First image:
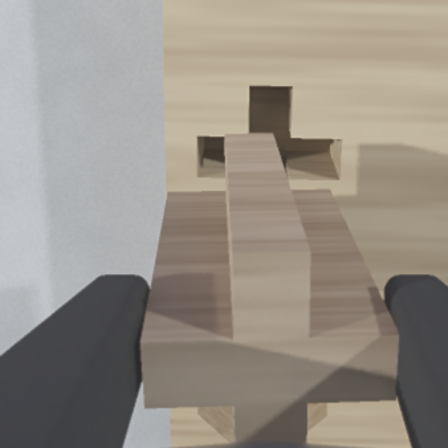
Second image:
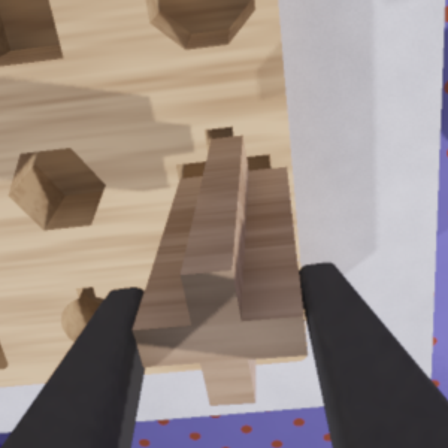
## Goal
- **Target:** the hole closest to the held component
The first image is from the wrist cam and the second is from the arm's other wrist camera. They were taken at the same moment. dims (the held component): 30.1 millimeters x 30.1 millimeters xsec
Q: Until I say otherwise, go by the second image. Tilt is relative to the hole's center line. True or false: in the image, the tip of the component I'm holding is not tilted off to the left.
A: True

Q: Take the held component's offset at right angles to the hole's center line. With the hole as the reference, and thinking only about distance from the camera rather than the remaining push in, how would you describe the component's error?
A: Closer to the camera than the target

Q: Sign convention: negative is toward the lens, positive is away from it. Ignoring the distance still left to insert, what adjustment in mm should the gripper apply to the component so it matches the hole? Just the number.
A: 5.5

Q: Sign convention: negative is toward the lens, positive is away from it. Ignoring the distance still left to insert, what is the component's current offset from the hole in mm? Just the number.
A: -5.5

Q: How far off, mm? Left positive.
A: -3.2 mm
